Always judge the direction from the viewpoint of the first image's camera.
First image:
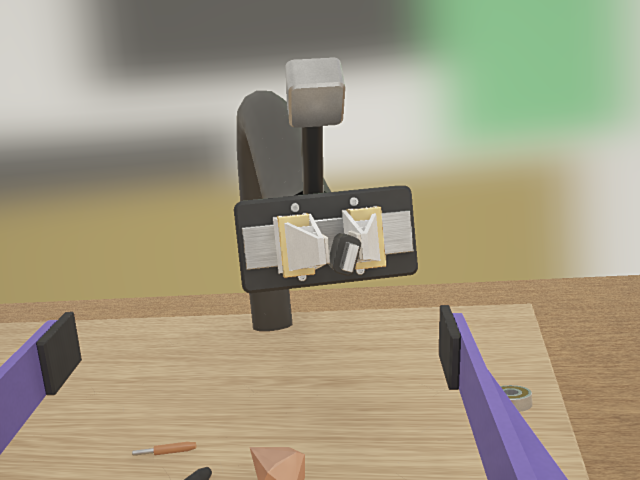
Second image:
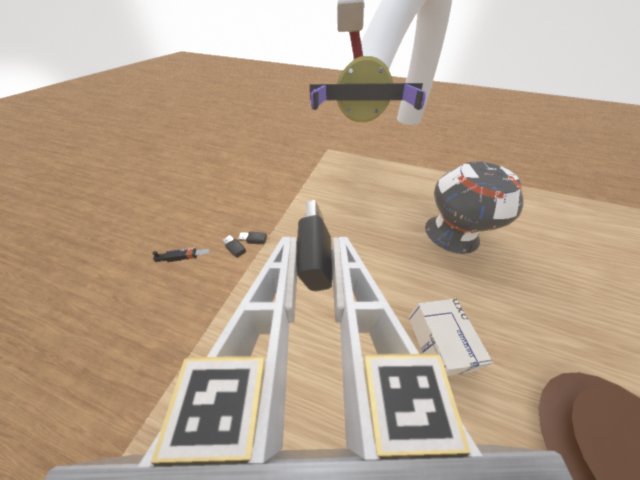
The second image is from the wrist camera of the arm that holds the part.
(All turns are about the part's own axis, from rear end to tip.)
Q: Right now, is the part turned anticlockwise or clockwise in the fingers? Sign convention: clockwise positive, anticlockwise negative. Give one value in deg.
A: 20

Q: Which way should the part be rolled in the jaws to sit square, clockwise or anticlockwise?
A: Anticlockwise
